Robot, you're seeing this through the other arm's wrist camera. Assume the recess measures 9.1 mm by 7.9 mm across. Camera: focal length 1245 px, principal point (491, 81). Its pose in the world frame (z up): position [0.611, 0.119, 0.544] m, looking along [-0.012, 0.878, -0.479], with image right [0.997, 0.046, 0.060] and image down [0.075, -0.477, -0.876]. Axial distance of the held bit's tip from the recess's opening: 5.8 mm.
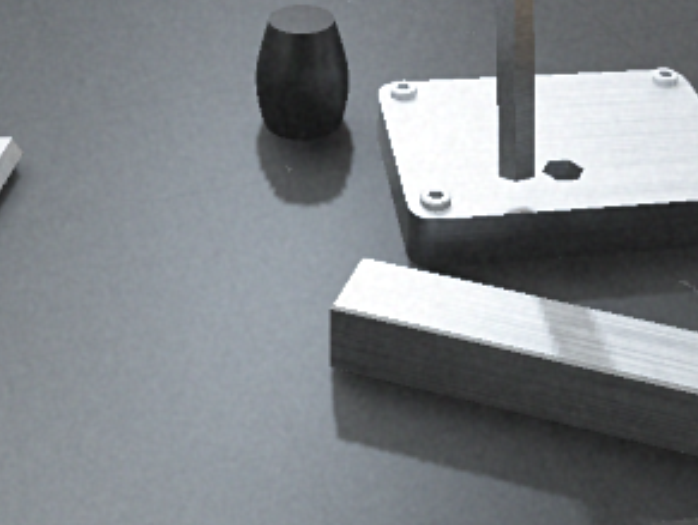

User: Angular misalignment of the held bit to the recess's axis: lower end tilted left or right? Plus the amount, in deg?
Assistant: right, 5 degrees
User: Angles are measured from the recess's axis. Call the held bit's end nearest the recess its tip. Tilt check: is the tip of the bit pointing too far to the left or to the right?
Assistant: right
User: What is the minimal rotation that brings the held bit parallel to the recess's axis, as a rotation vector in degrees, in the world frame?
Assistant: [5, 5, 0]
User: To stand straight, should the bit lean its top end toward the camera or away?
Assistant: toward
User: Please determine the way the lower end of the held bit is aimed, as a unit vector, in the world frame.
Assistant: [0.08, -0.09, -0.99]
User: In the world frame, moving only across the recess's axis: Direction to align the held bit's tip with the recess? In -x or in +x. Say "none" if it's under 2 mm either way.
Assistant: +x
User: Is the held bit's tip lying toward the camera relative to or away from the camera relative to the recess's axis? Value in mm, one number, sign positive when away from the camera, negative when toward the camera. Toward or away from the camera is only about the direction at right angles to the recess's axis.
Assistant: -12.2
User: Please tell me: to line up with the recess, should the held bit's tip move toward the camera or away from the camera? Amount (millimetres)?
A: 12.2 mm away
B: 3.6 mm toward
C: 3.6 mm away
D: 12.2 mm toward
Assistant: A
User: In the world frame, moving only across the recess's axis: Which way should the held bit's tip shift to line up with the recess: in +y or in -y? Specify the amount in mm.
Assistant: +y, 11.8 mm
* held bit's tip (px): (516, 174)
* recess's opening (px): (563, 170)
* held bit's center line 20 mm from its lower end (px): (516, 80)
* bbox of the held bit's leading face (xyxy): [500, 166, 532, 182]
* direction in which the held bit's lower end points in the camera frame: [0.02, 0.92, 0.39]
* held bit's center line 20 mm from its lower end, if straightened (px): (524, 85)
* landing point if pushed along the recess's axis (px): (514, 198)
